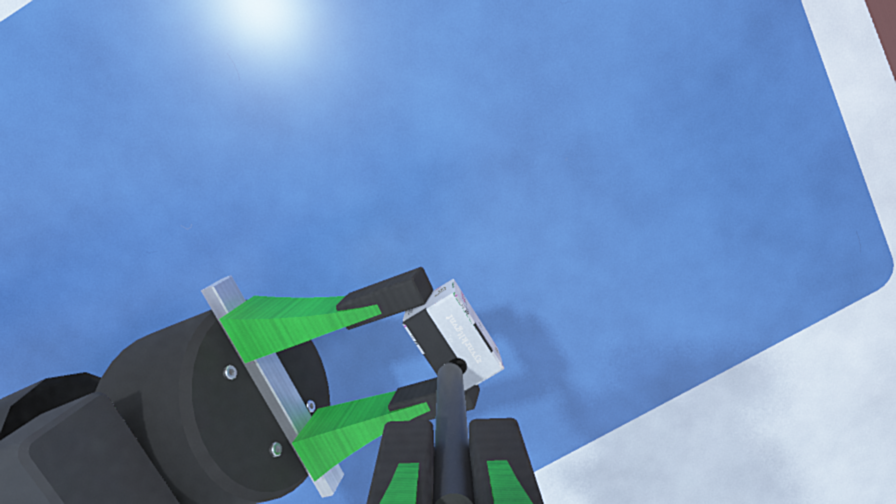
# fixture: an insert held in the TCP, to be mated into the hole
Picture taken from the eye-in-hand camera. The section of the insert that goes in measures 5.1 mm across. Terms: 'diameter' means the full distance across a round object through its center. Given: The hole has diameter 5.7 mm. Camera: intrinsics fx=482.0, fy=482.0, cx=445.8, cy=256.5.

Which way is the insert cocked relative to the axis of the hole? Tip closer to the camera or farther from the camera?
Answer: Farther
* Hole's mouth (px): (457, 366)
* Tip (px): (449, 370)
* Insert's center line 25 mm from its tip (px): (450, 399)
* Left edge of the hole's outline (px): (448, 367)
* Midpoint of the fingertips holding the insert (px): (451, 447)
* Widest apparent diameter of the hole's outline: 18 px
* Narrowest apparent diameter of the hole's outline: 17 px
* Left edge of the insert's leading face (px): (441, 370)
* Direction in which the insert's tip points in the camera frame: [0.00, -0.07, 1.00]
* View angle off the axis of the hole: 24 deg
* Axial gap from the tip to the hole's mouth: 1.9 mm
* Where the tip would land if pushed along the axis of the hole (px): (449, 367)
